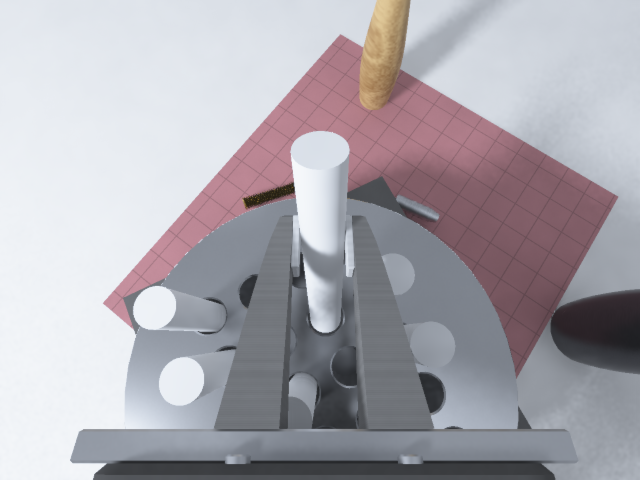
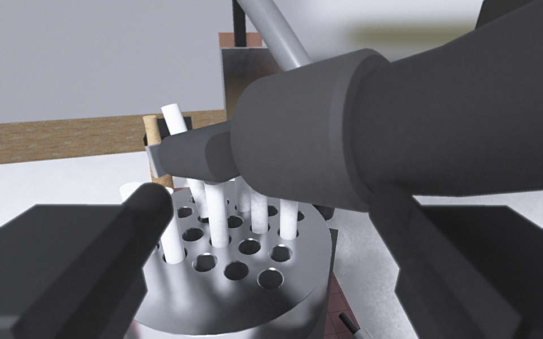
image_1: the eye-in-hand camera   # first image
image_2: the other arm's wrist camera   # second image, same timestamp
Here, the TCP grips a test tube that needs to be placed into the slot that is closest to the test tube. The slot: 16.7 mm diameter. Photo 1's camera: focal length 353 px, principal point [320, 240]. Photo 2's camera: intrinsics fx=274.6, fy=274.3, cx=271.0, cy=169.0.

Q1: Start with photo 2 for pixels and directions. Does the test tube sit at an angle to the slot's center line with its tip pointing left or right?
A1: Right

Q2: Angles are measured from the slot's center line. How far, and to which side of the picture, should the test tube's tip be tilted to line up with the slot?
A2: 11° to the left

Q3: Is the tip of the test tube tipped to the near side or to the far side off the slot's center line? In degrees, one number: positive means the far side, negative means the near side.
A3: -18

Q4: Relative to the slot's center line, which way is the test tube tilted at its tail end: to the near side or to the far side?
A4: Far side
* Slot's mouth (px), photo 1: [325, 316]
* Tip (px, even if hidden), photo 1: [325, 319]
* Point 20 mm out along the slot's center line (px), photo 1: [325, 314]
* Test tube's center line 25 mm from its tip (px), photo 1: [324, 294]
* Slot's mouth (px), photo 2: [207, 216]
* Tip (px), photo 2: [208, 215]
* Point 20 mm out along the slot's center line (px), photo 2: [205, 197]
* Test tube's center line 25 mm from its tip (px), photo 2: [199, 189]
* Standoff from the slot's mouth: 2.4 mm
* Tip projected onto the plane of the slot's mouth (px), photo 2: [208, 217]
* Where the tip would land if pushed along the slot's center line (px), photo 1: [325, 319]

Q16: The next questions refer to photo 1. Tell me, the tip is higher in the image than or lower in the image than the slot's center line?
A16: Lower

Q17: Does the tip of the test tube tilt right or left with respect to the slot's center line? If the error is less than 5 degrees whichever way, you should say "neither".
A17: neither
